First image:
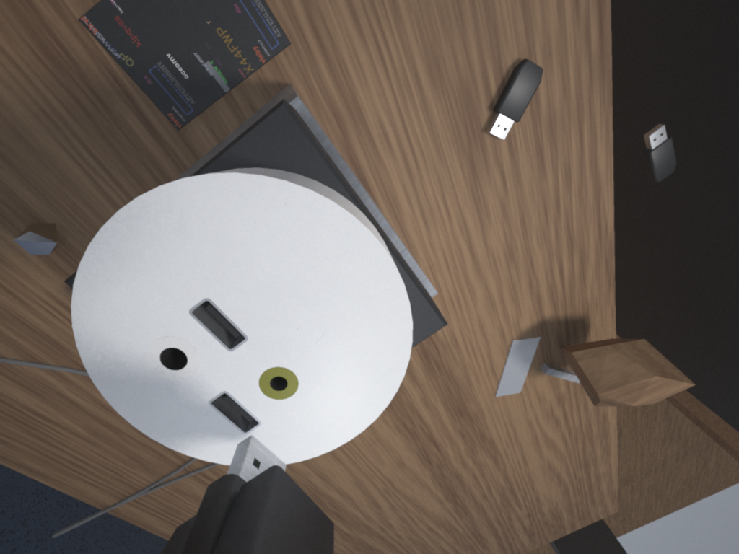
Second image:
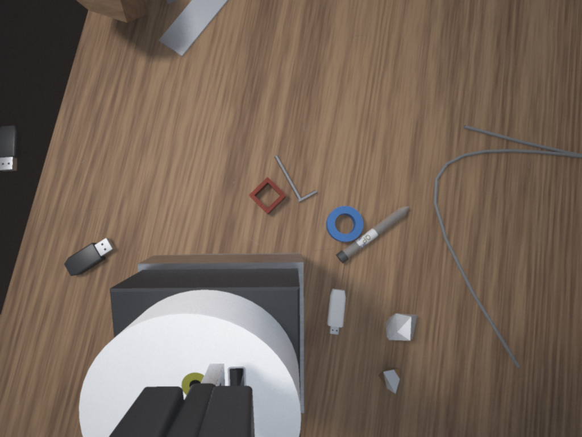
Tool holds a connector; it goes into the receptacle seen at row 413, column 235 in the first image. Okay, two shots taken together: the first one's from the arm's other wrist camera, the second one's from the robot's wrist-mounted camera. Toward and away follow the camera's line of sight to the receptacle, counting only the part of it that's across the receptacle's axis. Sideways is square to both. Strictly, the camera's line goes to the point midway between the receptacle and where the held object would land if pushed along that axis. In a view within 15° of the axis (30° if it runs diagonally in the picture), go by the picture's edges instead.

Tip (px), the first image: [262, 454]
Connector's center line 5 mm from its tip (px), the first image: [257, 472]
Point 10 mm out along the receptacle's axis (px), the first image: [222, 444]
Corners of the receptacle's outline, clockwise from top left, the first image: [210, 402], [225, 392], [259, 423], [245, 433]
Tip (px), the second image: [217, 381]
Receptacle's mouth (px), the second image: [237, 385]
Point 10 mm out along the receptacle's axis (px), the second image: [230, 408]
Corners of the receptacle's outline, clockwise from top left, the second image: [229, 368], [243, 368], [245, 401], [230, 401]
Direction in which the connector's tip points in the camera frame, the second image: [0.00, -0.12, 0.99]
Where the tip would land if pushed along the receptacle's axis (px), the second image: [224, 362]
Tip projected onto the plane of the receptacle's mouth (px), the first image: [269, 425]
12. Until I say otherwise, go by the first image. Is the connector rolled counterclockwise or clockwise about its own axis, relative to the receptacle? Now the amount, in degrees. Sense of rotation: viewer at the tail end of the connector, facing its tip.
0°
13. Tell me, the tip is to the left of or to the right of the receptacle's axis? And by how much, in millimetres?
Right, 9 mm
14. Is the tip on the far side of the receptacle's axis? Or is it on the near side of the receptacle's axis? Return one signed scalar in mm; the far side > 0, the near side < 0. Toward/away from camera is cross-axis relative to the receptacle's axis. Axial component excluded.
1
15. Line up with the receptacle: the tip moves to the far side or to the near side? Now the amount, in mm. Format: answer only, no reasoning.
Near side, 1 mm
